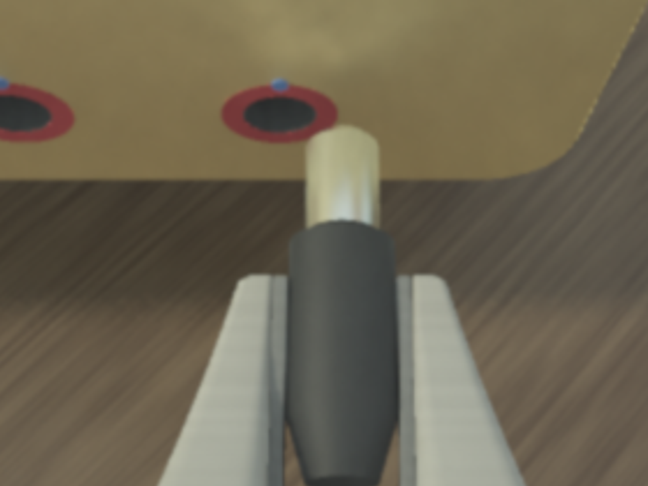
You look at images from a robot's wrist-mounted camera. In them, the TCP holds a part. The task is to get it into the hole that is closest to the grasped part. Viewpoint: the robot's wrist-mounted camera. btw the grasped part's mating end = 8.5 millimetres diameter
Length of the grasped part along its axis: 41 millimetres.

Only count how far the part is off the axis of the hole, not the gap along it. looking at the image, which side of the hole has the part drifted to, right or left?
right
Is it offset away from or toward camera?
Toward
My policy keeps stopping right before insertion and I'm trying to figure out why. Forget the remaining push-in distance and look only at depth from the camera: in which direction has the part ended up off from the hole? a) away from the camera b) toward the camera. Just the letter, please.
b
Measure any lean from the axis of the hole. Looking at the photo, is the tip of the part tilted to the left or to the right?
To the right.
